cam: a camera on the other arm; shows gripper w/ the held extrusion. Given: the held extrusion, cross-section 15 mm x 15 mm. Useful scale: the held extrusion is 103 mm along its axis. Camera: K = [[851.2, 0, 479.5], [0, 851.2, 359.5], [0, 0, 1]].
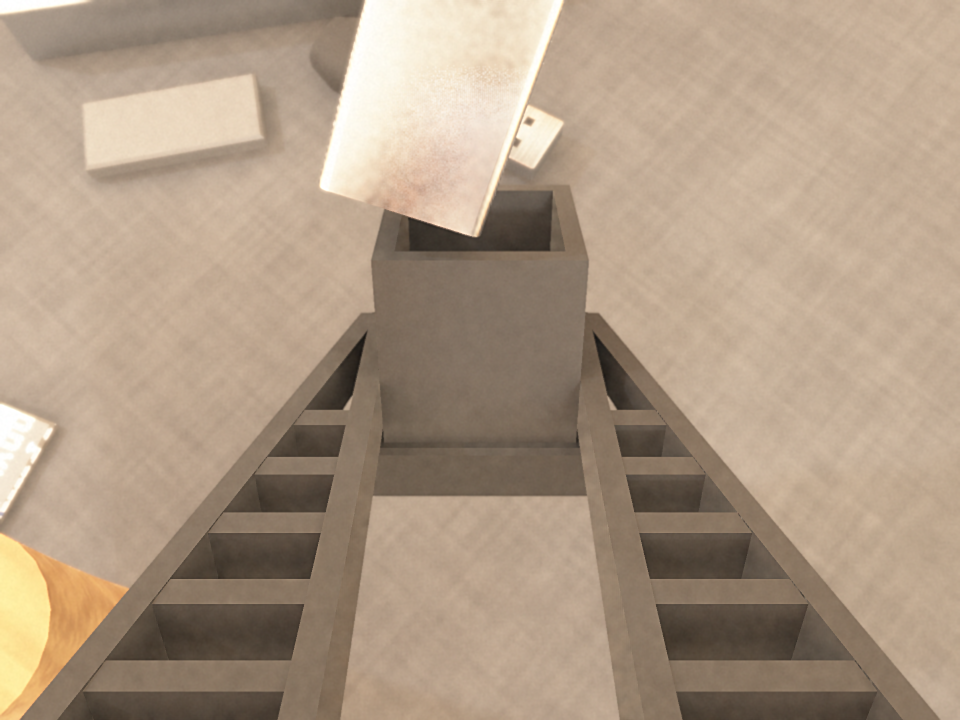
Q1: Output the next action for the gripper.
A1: Swing the held extrusion's back end 19° to the left, pivoting on its tip. Move the held extrusion 0.0073 m to the right and 0.0039 m further from the camera. Then push it straight in.
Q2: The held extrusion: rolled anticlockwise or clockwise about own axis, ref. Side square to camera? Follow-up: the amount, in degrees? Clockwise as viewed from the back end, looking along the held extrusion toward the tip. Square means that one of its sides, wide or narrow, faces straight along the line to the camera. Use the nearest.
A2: anticlockwise, 2°
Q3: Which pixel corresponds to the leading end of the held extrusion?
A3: (405, 186)
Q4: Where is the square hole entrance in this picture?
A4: (480, 218)
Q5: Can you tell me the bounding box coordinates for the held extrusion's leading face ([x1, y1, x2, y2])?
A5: [316, 139, 481, 239]
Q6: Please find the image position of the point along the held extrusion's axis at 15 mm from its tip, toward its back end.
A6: (453, 27)
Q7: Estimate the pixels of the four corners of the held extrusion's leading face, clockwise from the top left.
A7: (338, 139), (478, 185), (481, 239), (316, 187)
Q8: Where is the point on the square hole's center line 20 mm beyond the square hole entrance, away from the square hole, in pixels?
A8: (480, 10)
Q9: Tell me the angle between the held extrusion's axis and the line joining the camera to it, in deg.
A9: 72°
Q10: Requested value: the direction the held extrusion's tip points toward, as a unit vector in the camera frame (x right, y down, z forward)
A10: [-0.32, 0.82, 0.46]
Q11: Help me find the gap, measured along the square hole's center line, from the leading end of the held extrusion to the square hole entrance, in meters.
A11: 0.0050 m
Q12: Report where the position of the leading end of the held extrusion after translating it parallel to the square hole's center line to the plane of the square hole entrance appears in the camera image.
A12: (407, 235)
